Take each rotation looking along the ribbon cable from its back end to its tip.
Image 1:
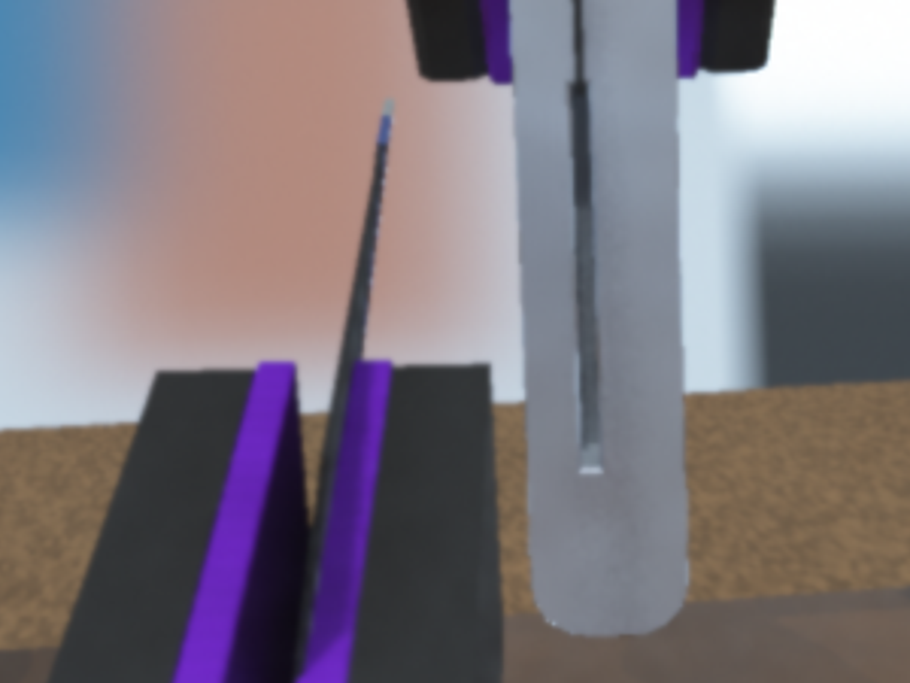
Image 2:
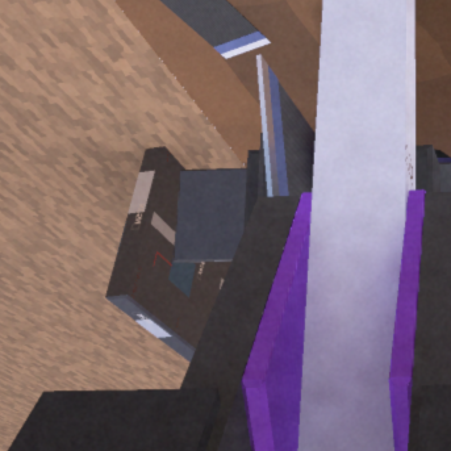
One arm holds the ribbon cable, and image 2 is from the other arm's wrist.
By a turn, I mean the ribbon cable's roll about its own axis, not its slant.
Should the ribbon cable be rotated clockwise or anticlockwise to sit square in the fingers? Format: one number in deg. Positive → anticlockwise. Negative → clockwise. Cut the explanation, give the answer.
9
